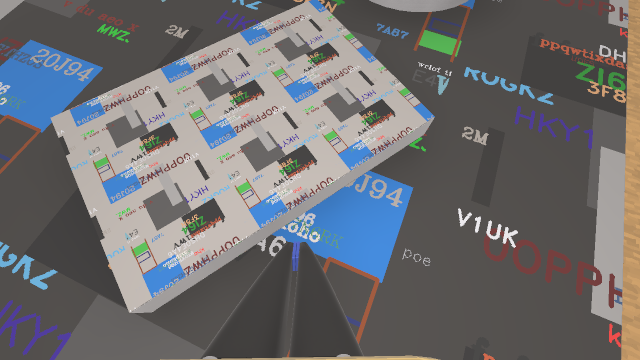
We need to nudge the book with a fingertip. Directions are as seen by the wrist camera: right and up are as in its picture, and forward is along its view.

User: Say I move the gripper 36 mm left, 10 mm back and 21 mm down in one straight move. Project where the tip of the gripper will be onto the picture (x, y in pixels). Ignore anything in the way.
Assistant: (225, 293)

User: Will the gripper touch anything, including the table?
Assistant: No
